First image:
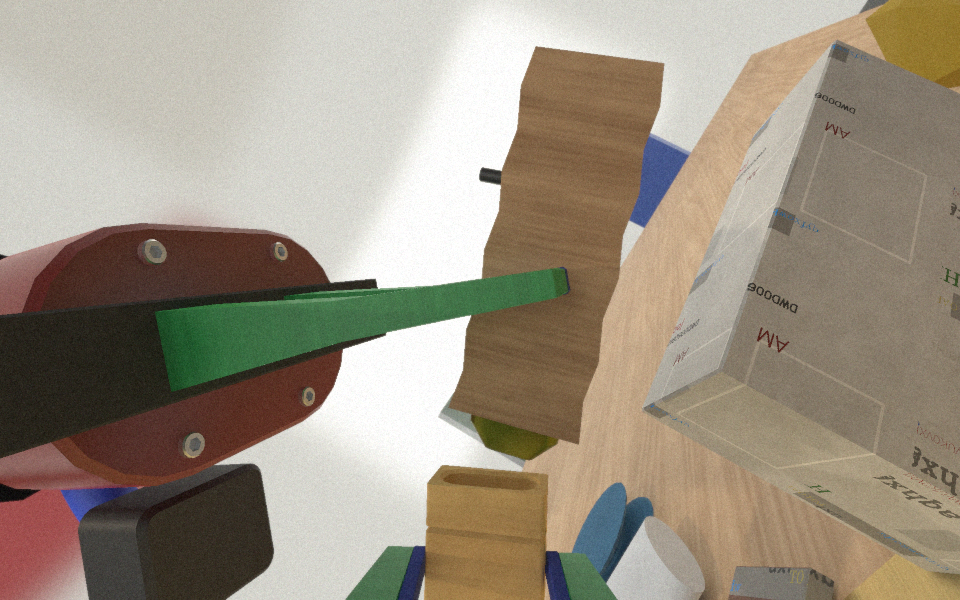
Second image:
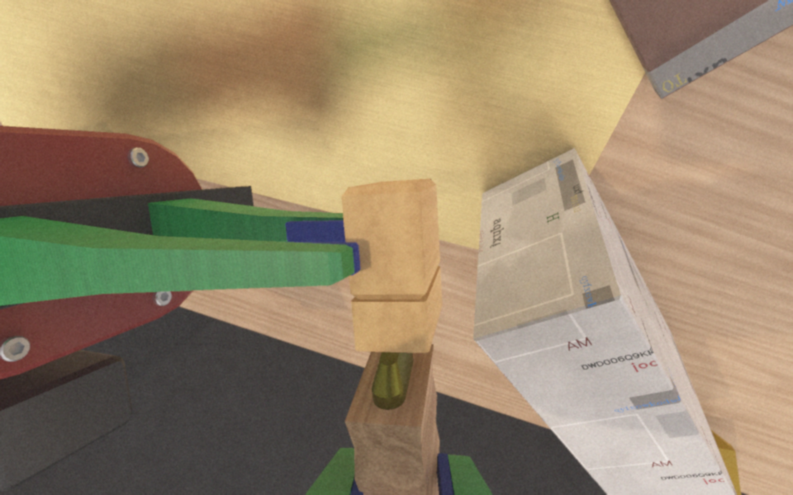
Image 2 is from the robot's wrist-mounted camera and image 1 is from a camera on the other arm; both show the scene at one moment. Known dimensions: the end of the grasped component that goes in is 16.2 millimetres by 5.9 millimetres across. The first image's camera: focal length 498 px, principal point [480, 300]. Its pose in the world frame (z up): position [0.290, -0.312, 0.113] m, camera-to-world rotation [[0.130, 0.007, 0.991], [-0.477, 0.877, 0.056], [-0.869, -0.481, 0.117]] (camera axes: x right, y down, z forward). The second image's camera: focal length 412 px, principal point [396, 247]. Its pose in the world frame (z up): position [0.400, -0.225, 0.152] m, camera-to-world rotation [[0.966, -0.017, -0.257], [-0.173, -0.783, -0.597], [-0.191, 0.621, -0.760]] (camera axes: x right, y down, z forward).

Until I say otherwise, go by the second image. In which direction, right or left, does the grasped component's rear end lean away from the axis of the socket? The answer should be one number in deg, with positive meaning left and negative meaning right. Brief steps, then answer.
Tip at [391, 349]
30 mm back along its center line: [403, 467]
If it were straight, that would be at [401, 491]
The difference has a component of 3.4 px right
At about 4.9 px/mm, that's 3.4 / 4.9 = 0.7 mm
Its rear end leans asin(0.7 / 30) = 1° that way, so its tip points left
=> -1
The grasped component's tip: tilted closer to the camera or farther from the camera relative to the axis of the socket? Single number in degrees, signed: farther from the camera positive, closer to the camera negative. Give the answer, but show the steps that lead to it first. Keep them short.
Tip at [391, 349]
30 mm back along its center line: [403, 467]
If it were straight, that would be at [401, 491]
The difference has a component of 21.6 px farther from the camera
At about 3.6 px/mm, that's 21.6 / 3.6 = 6.0 mm
Its rear end leans asin(6.0 / 30) = 12° that way, so its tip points closer to the camera
=> -12
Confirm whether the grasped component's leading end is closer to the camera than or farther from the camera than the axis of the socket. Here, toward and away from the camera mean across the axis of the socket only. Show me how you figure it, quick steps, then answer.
The second image: tip at [391, 349], socket at [404, 324]
The first image: tip at [508, 451], socket at [489, 478]
Let g be the gap along the axis, d the offset away from the second image's camera, and s the offset to the right in the second image
s ≈ -2.6 mm
In the second image it looks 4.4 mm out along the axis: 0.93 g - 0.36 d - 0.01 s = 4.4
In the first image it looks 3.3 mm across the axis (right is positive): 0.93 d + 0.37 s = 3.3
Solving: g = 6.5 mm, d = 4.6 mm
=> Farther
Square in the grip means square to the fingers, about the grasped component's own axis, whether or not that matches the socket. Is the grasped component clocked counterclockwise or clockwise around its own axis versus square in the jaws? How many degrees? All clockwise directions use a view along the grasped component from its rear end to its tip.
Counterclockwise, 7 degrees
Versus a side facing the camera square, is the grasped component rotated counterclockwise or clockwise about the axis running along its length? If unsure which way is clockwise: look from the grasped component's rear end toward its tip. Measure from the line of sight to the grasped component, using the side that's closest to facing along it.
Counterclockwise
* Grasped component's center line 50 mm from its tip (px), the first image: [572, 177]
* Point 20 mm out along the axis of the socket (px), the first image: [492, 372]
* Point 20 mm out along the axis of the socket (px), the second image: [411, 430]
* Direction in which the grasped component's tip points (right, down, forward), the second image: [-0.08, -0.92, -0.38]
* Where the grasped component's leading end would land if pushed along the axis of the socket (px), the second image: [388, 316]
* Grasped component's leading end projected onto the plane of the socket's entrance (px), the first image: [507, 487]
